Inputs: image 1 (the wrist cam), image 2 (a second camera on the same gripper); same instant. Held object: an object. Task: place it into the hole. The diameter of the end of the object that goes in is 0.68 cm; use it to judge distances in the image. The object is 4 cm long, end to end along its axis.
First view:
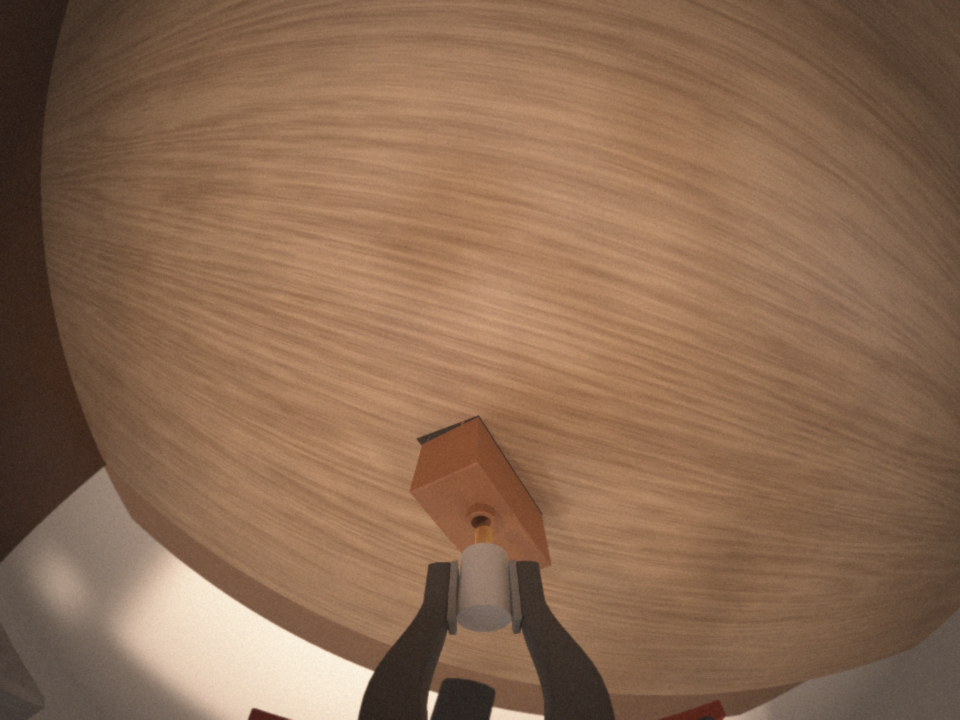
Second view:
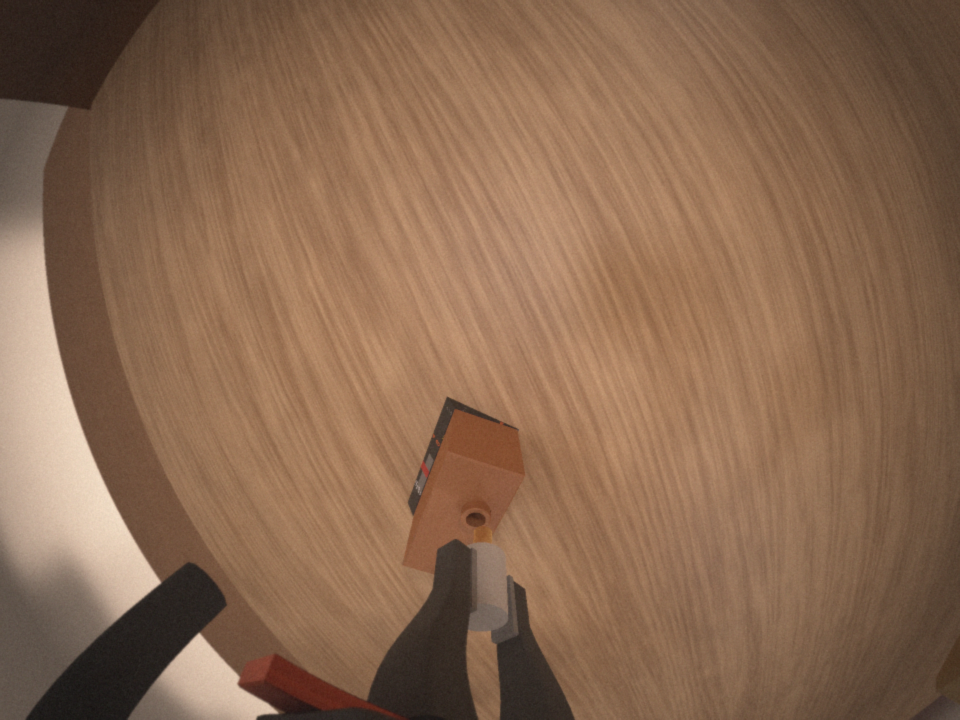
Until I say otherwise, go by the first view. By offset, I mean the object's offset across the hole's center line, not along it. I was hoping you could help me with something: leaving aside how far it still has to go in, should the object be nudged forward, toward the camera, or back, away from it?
back
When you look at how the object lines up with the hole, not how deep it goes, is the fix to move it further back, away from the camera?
Yes
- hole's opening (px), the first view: [480, 523]
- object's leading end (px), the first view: [484, 531]
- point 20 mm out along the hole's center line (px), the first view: [480, 559]
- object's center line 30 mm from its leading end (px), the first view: [484, 594]
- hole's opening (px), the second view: [475, 520]
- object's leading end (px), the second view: [482, 532]
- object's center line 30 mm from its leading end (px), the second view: [481, 594]
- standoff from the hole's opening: 7.6 mm
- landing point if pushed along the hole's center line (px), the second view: [482, 519]
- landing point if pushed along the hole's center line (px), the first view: [484, 518]
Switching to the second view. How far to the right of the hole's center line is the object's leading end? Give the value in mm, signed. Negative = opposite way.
2.8
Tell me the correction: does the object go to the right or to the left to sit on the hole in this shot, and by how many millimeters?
To the left, 2.8 millimeters
